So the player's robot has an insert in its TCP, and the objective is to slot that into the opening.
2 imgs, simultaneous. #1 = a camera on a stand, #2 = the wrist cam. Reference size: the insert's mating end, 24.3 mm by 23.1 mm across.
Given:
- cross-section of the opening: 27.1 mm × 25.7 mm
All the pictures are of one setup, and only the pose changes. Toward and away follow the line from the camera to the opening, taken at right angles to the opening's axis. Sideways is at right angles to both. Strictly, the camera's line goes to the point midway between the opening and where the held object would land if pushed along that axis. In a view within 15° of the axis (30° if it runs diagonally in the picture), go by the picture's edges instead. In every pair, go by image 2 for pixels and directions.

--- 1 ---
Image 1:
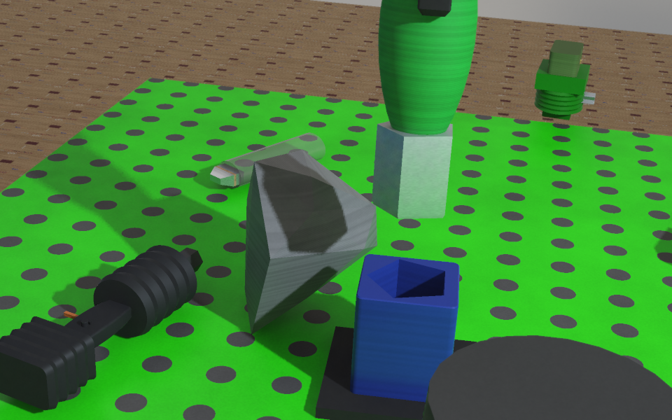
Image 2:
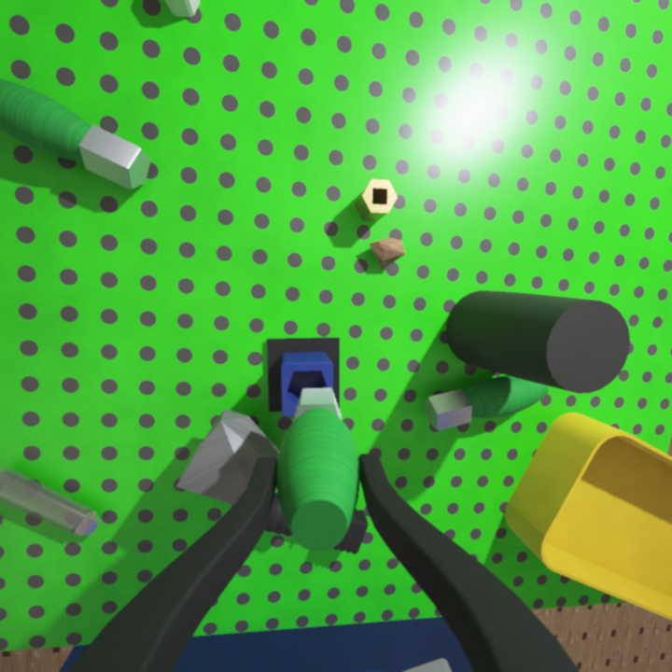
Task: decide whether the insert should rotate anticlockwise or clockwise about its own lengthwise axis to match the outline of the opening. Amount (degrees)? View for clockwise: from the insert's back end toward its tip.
Clockwise, 1°

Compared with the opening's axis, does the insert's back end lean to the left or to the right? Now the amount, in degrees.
Left, 5°
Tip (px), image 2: (317, 406)
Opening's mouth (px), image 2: (307, 389)

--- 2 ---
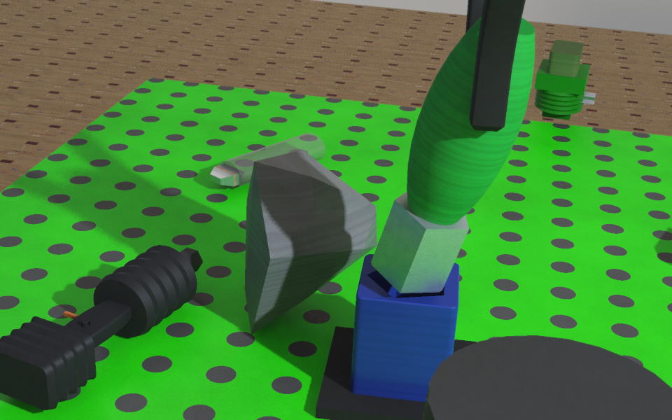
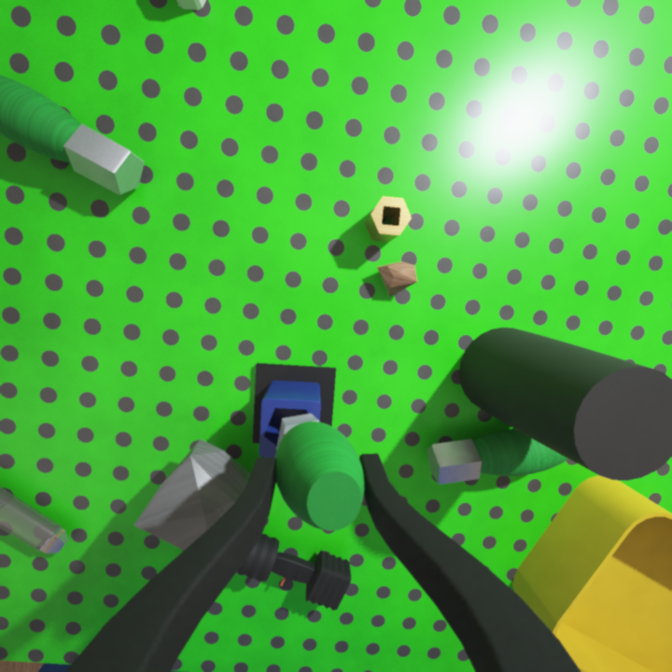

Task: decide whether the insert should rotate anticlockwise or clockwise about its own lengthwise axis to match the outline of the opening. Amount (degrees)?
Clockwise, 11°

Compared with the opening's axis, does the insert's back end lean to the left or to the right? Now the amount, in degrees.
Right, 7°
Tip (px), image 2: (299, 435)
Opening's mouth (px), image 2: (289, 429)

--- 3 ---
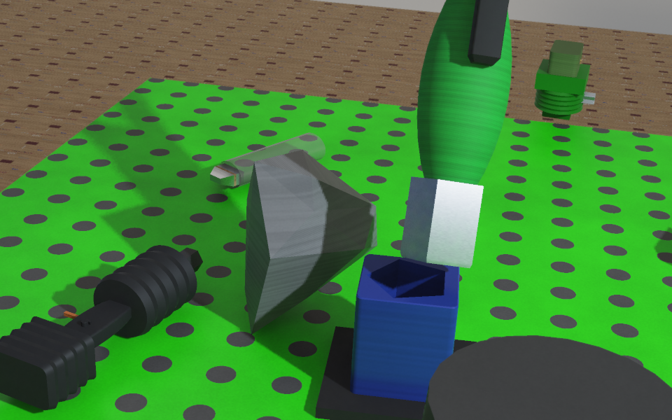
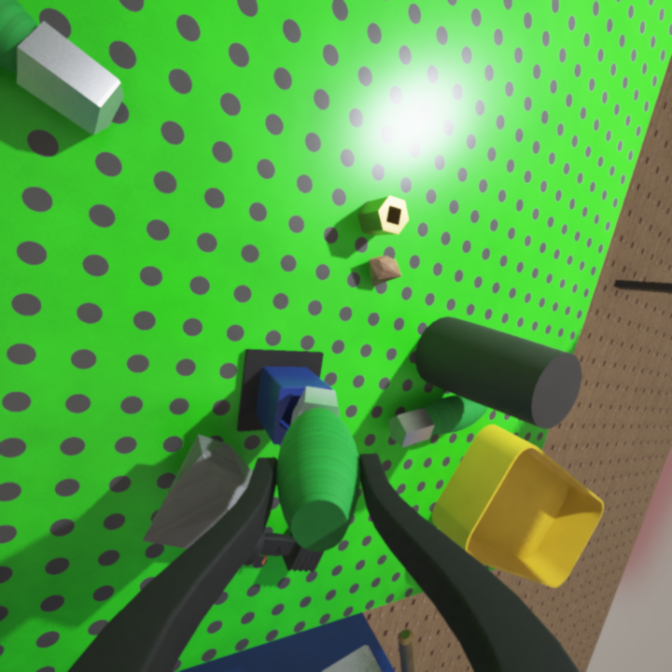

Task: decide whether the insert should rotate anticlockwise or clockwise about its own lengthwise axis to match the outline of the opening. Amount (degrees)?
Anticlockwise, 1°

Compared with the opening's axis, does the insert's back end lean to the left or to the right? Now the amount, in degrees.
Left, 14°
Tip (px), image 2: (317, 406)
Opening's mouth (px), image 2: (303, 415)

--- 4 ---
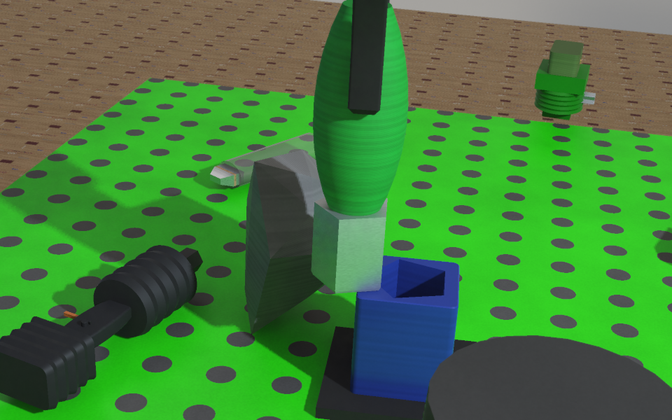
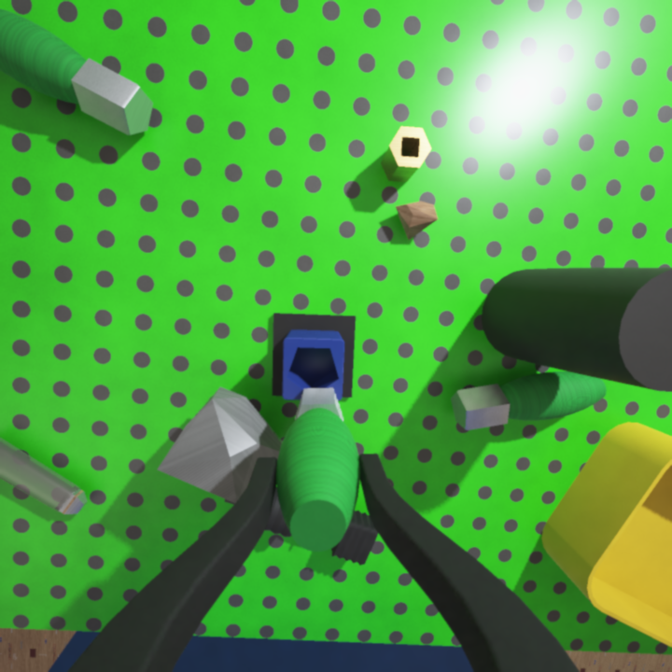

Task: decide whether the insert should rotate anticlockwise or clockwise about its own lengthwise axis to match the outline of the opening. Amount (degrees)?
Clockwise, 3°

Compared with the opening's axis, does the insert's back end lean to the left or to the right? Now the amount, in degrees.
Left, 1°
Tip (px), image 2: (318, 406)
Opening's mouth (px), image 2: (313, 369)

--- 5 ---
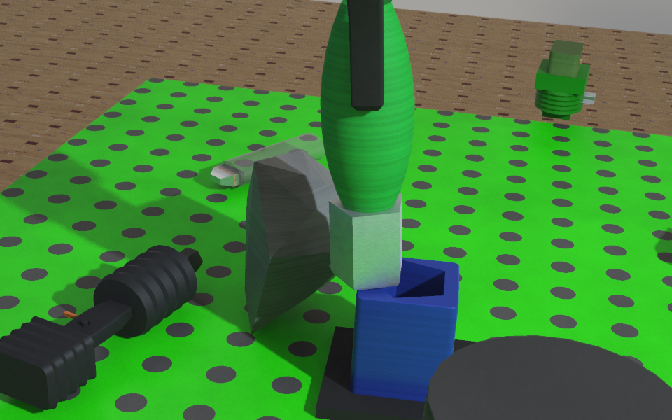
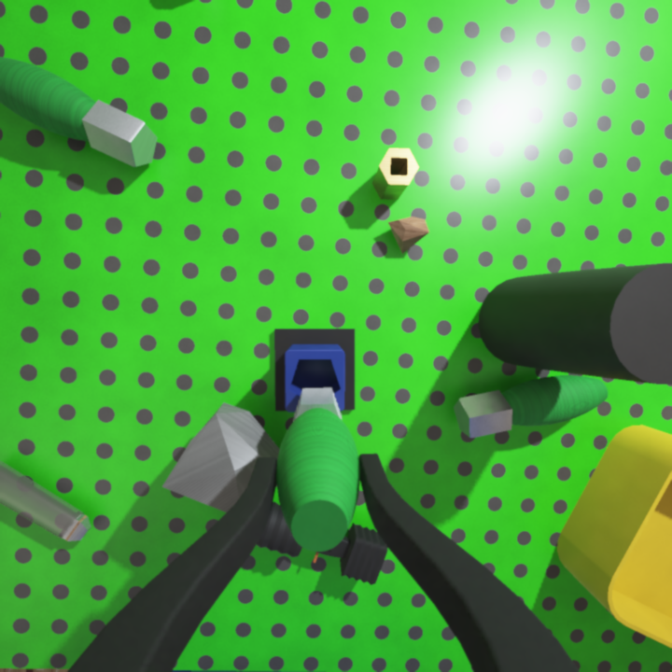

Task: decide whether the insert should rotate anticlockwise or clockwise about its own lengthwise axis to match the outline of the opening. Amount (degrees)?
Clockwise, 1°

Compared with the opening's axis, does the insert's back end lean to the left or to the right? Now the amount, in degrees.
0°
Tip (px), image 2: (317, 406)
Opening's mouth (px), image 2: (314, 381)
